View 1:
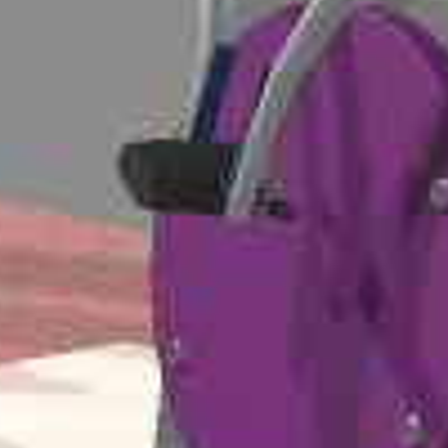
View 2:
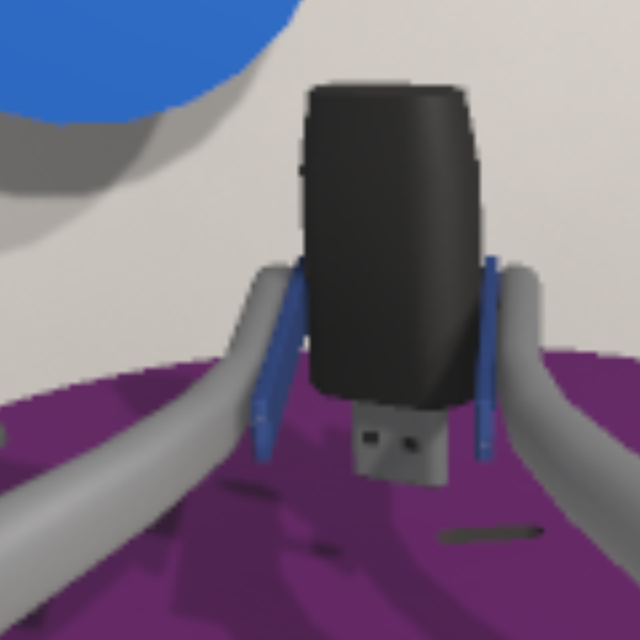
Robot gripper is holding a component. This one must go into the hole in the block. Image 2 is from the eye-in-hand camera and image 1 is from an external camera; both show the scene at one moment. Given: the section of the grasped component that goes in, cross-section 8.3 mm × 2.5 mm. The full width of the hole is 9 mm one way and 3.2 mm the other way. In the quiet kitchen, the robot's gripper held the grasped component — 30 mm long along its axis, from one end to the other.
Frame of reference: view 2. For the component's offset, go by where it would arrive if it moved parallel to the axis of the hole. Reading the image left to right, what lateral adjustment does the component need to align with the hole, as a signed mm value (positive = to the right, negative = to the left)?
+7 mm

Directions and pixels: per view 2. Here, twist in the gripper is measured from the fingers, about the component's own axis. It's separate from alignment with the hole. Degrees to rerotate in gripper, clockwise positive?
-30°

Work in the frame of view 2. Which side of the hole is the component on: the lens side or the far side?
the lens side

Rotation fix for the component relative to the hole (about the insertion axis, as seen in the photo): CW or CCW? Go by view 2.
CCW

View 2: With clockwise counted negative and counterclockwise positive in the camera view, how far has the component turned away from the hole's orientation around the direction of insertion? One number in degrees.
-37°

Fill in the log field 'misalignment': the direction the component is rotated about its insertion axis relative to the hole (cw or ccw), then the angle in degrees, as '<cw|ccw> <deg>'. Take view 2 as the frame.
cw 37
